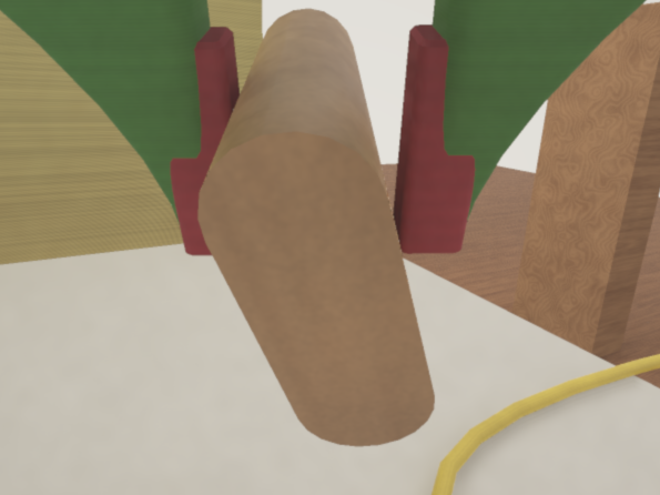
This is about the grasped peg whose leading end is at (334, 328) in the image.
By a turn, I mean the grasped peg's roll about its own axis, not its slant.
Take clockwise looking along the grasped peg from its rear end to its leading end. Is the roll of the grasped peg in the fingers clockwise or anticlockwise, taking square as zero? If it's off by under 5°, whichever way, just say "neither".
clockwise
